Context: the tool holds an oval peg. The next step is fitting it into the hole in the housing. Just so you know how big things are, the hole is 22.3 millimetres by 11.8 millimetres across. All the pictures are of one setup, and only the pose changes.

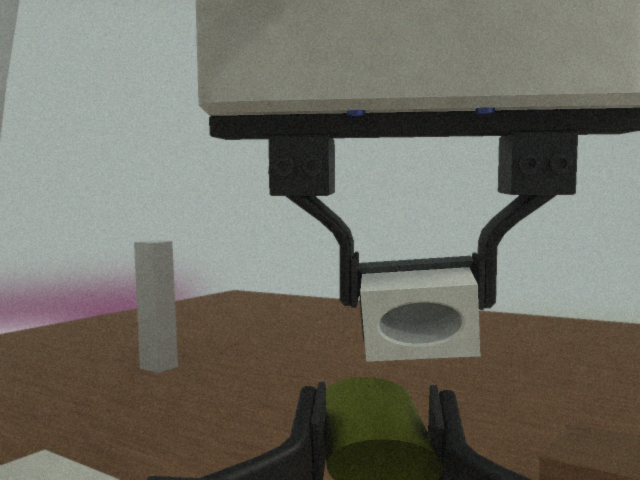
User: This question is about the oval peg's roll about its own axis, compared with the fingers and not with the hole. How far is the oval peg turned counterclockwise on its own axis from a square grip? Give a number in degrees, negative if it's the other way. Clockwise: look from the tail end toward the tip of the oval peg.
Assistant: -3
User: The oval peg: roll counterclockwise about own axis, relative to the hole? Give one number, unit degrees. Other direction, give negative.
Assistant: -8
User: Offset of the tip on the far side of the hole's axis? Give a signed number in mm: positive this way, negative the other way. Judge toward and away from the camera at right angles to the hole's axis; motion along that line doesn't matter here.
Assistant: 5.9
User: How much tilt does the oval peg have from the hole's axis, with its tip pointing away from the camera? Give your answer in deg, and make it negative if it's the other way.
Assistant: 9
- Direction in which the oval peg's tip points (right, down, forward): [-0.02, -0.09, 1.00]
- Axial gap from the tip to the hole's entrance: 28.8 mm

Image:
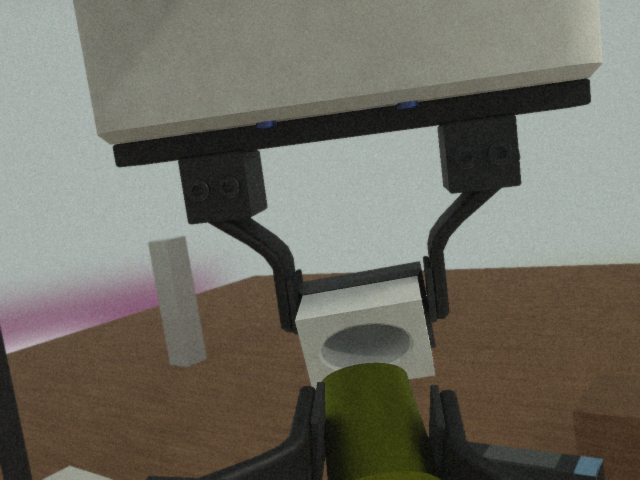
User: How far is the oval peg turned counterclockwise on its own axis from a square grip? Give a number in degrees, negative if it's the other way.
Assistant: 6
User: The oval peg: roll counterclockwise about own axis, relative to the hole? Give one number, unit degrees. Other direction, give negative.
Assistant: -5
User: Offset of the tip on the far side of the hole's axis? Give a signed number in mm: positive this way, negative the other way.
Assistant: 2.7
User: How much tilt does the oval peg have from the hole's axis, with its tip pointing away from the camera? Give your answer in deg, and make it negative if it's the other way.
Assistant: -4
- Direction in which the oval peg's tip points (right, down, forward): [-0.06, -0.36, 0.93]
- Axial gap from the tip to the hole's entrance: 11.5 mm

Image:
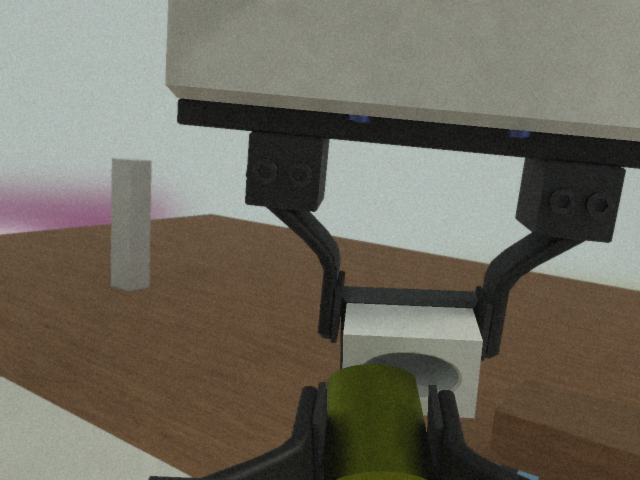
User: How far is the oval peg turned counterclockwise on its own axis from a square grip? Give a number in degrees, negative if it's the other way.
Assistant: 0
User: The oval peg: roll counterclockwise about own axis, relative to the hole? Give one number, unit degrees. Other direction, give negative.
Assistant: 2
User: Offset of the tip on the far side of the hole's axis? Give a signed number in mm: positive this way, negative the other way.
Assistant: 0.2
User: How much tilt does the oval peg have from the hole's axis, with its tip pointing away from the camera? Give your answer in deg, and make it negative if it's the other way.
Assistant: -1
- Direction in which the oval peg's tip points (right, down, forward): [0.03, -0.35, 0.94]
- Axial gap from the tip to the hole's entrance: 1.9 mm

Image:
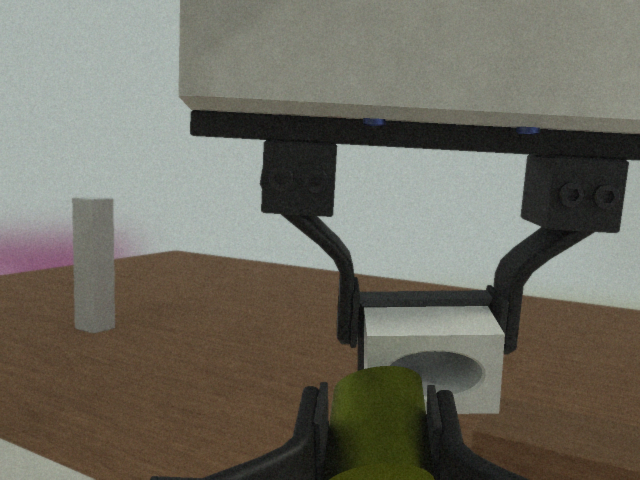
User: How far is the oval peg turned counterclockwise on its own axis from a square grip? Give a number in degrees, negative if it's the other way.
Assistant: 12
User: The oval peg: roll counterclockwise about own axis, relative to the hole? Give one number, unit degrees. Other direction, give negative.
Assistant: 12
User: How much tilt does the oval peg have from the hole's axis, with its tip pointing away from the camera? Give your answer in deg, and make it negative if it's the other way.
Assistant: 1
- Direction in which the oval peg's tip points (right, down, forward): [0.09, -0.29, 0.95]
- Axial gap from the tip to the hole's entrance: 2.3 mm

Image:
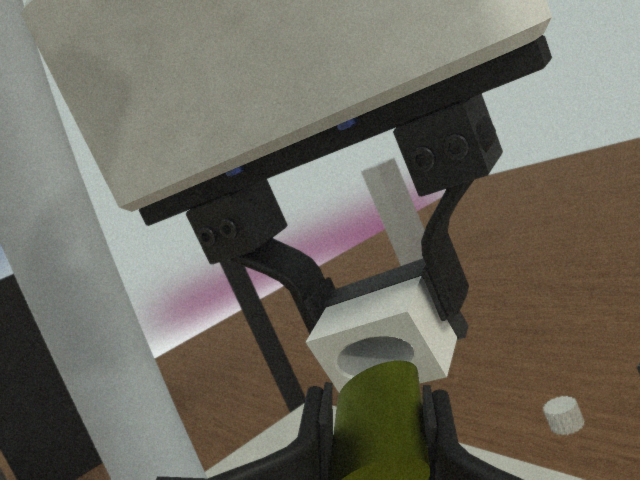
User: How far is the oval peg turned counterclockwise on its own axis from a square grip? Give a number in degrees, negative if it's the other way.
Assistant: 31
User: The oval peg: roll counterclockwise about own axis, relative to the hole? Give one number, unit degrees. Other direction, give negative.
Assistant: 2
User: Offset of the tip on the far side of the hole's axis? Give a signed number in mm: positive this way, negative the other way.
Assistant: -5.8
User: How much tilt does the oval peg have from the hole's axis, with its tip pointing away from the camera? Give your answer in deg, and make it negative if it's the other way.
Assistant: 16
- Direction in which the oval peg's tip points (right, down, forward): [0.09, -0.29, 0.95]
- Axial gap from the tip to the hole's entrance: 13.9 mm

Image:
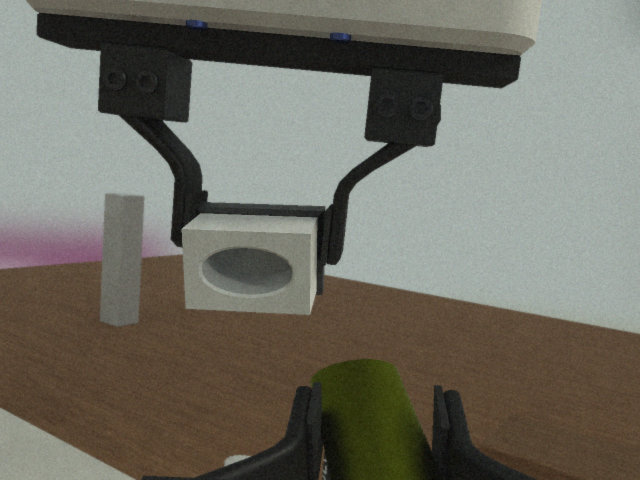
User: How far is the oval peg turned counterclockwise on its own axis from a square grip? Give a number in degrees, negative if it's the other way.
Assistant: -1
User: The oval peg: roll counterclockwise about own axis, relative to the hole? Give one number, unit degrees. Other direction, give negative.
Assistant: 2
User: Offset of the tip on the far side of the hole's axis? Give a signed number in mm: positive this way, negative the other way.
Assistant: 11.9
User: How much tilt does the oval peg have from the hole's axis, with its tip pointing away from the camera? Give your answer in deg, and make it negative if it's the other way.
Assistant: -7
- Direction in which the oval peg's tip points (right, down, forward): [-0.15, -0.45, 0.88]
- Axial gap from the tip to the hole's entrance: 11.7 mm

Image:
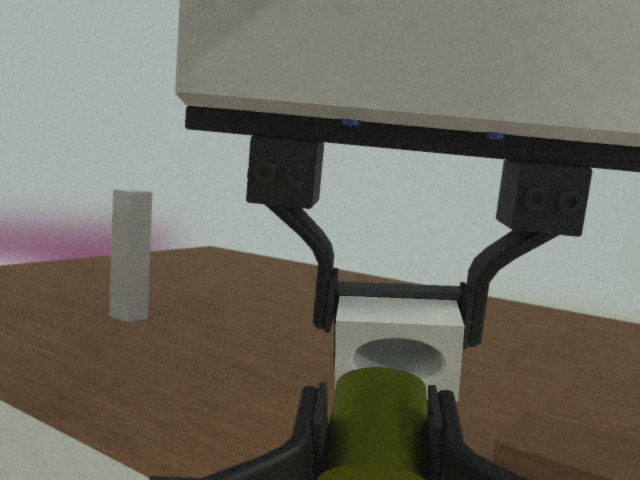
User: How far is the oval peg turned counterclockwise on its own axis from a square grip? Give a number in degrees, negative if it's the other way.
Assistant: 0
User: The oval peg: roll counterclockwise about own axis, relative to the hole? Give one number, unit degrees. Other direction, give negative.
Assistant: 2
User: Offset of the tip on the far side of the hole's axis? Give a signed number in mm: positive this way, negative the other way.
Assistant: -0.3
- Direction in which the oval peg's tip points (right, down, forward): [0.13, -0.29, 0.95]
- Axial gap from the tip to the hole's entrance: 12.4 mm

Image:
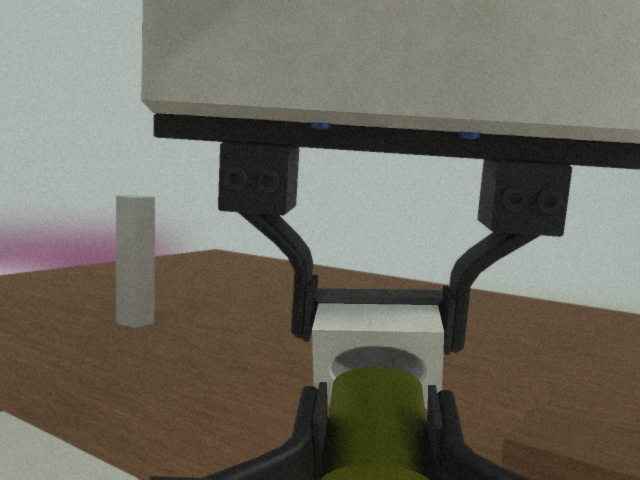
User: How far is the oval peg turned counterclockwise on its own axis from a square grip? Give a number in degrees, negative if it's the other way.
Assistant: 0
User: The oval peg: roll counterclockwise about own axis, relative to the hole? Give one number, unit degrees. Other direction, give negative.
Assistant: 0
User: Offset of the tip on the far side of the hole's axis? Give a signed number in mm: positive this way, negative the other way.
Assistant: 0.0
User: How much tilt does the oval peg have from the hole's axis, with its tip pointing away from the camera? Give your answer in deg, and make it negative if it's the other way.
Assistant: 0
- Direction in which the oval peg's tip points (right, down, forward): [0.09, -0.29, 0.95]
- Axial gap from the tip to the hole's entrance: 7.4 mm
